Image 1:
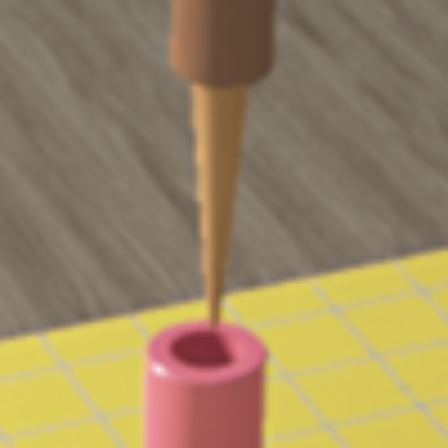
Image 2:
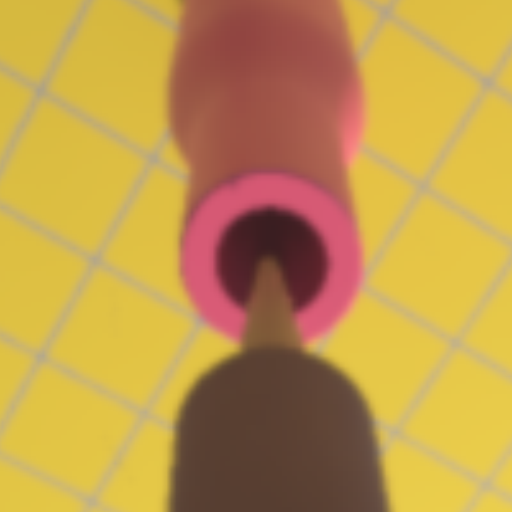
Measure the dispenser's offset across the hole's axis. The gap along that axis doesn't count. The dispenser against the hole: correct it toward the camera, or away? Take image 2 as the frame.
away
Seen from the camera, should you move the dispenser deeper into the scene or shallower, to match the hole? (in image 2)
Deeper
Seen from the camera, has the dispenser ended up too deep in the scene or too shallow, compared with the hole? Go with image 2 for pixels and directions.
Too shallow
